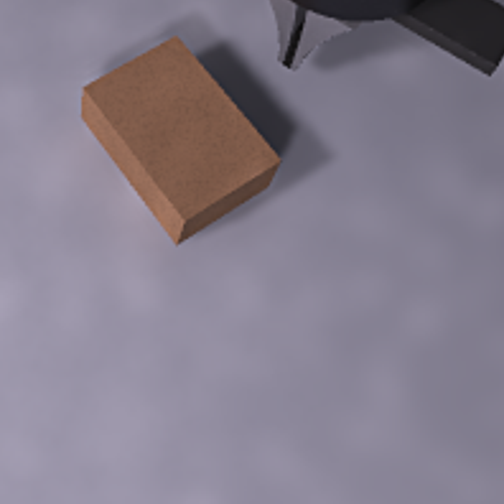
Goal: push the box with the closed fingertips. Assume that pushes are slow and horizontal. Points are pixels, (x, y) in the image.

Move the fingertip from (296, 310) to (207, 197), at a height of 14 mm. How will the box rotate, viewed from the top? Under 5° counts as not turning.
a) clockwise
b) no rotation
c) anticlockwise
b
